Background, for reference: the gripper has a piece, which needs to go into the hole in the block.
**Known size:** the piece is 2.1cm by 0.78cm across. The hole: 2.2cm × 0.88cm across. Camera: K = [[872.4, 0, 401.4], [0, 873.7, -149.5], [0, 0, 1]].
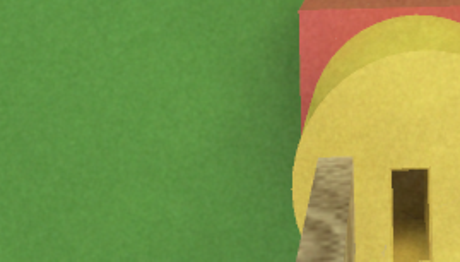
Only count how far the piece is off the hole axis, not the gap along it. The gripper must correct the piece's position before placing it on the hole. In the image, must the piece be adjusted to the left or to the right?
To the right
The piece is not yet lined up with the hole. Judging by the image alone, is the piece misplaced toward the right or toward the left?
Toward the left
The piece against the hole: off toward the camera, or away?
toward the camera
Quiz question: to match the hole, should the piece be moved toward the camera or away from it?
Away from it
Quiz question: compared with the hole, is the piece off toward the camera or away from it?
Toward it
